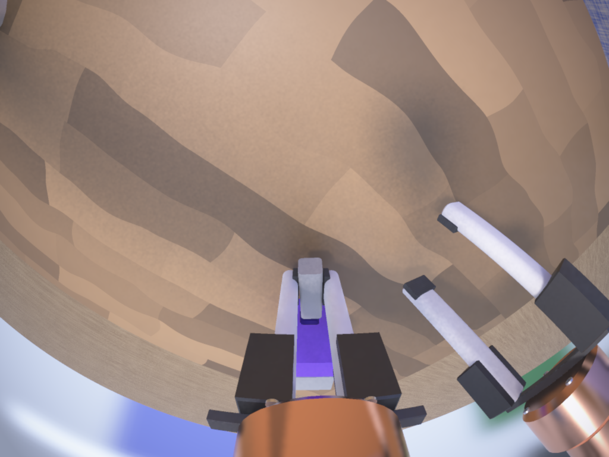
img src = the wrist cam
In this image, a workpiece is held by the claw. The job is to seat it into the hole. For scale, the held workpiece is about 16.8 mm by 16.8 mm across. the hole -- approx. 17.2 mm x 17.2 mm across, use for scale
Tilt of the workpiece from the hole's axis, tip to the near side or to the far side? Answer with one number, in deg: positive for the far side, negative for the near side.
-1

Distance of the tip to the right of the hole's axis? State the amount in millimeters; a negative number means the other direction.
1.0

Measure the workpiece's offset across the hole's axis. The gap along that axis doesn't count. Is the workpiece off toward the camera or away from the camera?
toward the camera

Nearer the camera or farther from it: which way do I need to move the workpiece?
Farther from it.

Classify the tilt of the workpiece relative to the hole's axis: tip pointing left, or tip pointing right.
right

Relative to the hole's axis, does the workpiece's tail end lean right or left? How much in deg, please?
left, 3°

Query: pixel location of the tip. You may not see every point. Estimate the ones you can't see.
(311, 310)

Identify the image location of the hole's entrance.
(309, 316)

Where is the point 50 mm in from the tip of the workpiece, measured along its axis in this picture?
(310, 267)

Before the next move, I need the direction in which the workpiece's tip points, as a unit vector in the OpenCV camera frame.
[0.03, 0.82, 0.57]

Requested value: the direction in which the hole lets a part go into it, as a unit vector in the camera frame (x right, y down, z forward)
[-0.02, 0.81, 0.59]

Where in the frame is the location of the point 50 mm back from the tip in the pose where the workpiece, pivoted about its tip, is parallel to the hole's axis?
(313, 268)

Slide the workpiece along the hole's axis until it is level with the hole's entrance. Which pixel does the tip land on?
(310, 324)

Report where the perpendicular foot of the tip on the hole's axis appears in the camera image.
(310, 302)

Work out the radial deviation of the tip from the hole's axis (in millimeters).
8.8 mm
